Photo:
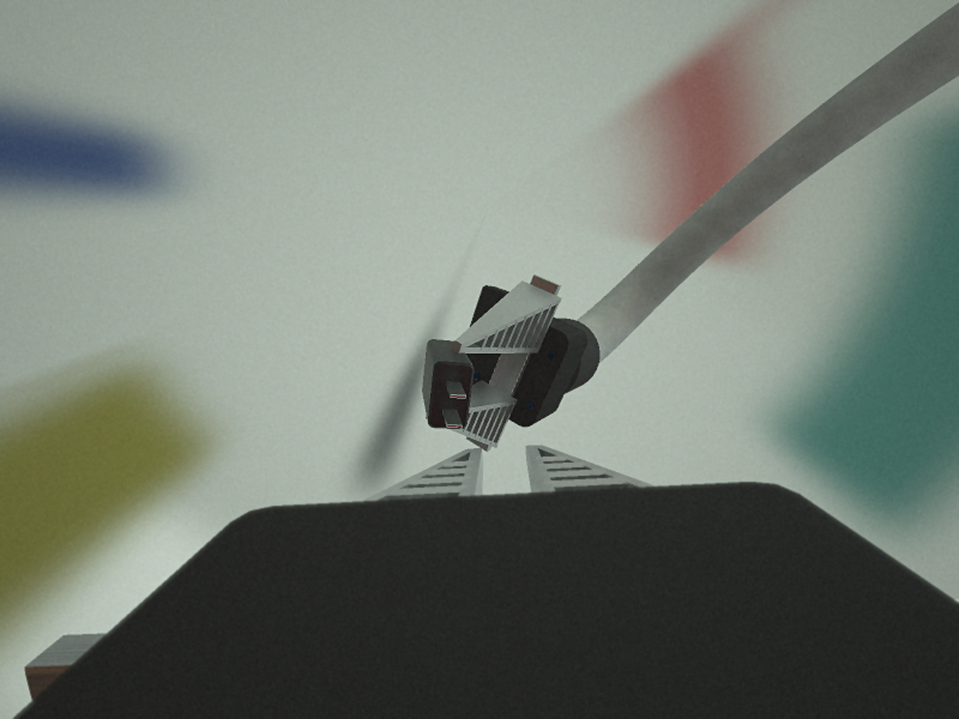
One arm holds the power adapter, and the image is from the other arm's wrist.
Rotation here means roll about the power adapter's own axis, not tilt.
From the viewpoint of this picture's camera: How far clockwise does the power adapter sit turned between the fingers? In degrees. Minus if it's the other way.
-13
